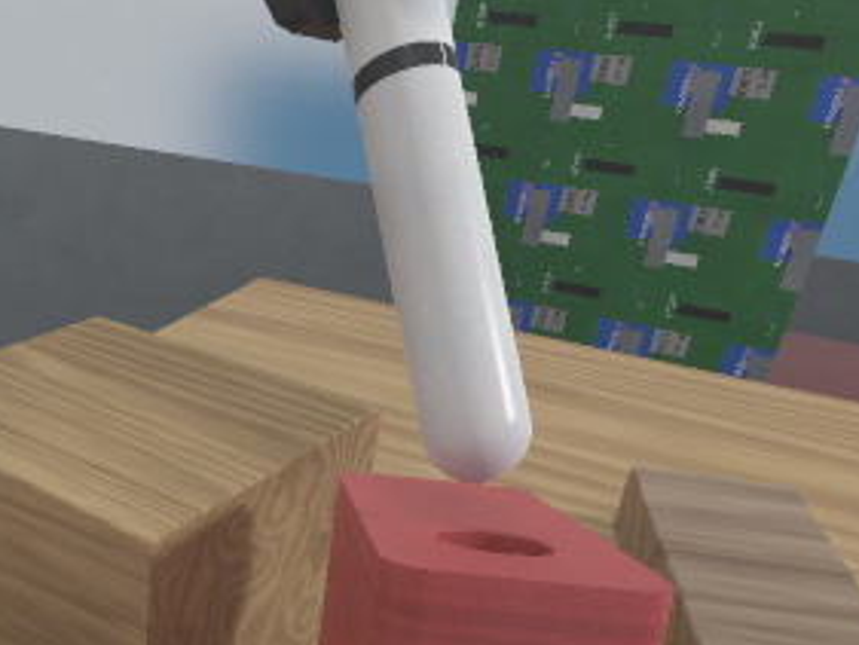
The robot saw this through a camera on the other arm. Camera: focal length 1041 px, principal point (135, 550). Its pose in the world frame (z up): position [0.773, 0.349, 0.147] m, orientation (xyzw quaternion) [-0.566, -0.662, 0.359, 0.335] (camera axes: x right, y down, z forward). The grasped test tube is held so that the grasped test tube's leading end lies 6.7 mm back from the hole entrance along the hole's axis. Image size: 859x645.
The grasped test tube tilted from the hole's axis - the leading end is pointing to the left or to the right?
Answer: right
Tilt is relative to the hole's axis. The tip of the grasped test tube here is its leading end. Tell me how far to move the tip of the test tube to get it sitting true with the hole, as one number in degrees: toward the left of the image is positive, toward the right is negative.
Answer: 19°
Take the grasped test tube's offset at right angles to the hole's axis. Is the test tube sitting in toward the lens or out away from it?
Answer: out
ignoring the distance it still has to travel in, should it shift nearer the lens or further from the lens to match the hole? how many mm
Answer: nearer the lens, 4.4 mm
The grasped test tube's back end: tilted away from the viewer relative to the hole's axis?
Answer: yes
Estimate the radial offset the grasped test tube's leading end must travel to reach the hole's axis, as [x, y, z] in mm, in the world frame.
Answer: [4.5, 1.0, 1.5]
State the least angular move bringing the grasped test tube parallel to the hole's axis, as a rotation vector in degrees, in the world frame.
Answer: [-15, 18, -5]
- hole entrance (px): (493, 540)
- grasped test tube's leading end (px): (485, 481)
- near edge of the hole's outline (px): (492, 551)
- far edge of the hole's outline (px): (494, 530)
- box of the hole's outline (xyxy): [434, 528, 554, 554]
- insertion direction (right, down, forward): [-0.08, 0.97, 0.23]
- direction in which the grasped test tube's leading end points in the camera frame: [0.16, 0.98, -0.11]
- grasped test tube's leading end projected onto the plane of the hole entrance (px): (477, 532)
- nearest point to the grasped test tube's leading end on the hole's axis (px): (502, 487)
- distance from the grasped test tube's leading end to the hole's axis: 4.8 mm
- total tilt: 24°
